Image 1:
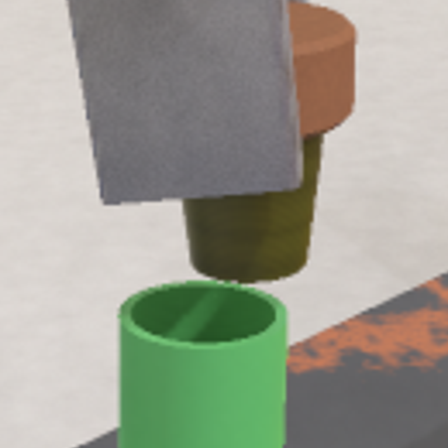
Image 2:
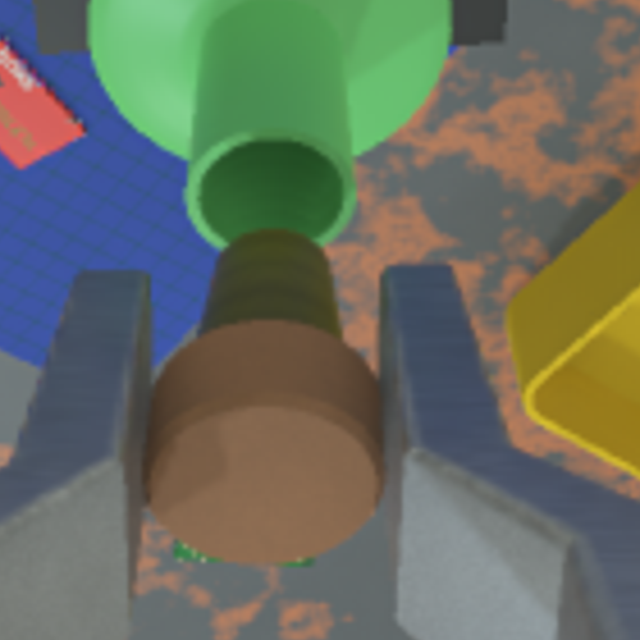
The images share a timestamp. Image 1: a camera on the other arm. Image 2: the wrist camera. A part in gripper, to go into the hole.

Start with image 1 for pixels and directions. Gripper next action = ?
Shift the part 5.8 mm to the left. Then guide it straight in.

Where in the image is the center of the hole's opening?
[203, 312]

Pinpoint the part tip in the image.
[248, 259]

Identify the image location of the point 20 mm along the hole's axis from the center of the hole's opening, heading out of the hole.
[204, 169]

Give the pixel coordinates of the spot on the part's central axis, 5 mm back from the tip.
[248, 224]

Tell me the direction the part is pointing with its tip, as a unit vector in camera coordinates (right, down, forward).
[0.04, 0.90, 0.44]

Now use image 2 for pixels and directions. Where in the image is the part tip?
[272, 274]

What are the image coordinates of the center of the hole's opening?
[271, 197]

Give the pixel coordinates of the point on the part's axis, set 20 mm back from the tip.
[267, 401]

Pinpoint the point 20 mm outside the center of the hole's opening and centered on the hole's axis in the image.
[271, 313]

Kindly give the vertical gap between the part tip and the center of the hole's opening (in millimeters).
7.9

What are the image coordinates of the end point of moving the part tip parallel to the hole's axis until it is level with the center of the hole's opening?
[272, 230]

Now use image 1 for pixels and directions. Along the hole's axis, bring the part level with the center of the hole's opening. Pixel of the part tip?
[247, 314]
